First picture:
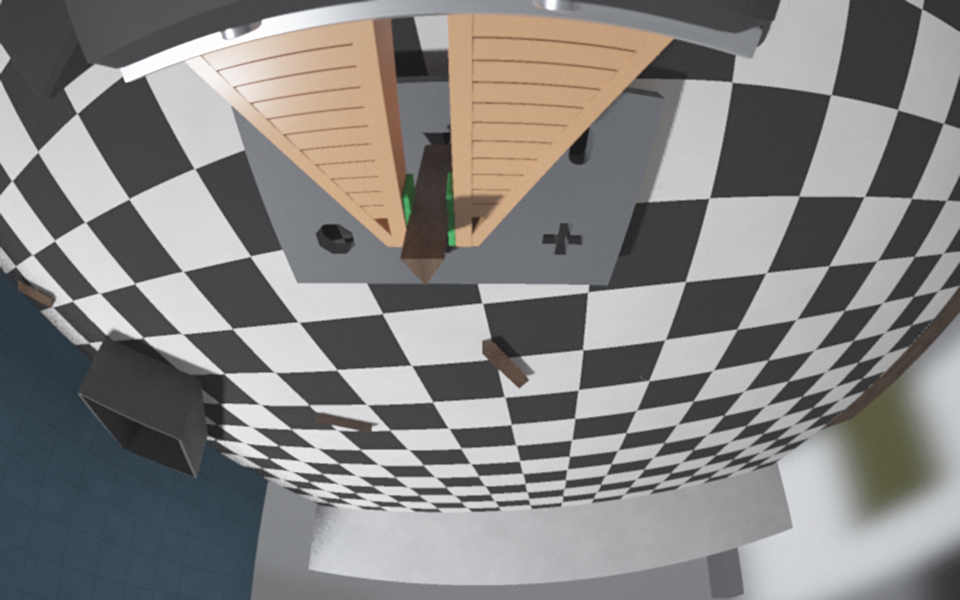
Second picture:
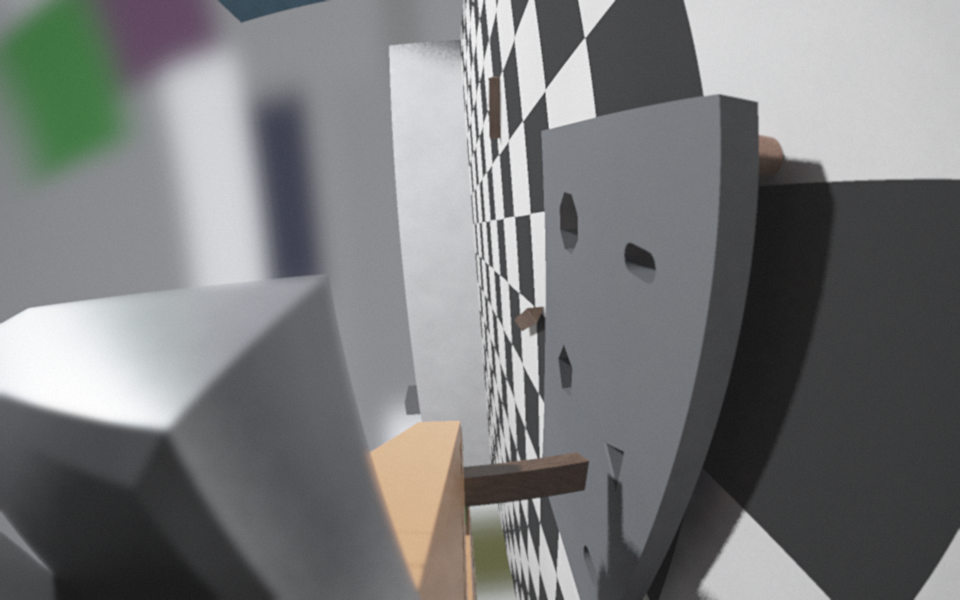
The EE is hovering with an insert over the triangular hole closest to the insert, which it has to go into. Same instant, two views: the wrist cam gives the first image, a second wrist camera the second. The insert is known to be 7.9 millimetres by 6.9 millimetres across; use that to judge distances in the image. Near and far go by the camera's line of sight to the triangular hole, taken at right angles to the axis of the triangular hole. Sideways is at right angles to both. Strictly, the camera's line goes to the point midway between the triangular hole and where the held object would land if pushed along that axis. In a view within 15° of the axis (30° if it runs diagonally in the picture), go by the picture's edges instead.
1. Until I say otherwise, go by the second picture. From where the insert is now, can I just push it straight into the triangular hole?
Yes. It's lined up and straight, so push it straight in.
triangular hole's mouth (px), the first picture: [442, 141]
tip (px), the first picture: [440, 152]
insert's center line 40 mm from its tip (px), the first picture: [425, 256]
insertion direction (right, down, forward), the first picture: [0.00, -0.76, 0.65]
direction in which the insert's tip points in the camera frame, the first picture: [0.00, -0.76, 0.65]
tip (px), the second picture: [583, 467]
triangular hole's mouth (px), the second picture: [614, 461]
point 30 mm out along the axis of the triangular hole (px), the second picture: [454, 484]
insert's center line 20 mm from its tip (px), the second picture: [475, 482]
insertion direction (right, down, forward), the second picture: [0.99, -0.09, 0.06]
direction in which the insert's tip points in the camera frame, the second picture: [0.99, -0.09, 0.06]
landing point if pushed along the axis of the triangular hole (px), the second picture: [614, 461]
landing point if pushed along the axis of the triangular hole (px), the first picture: [442, 141]
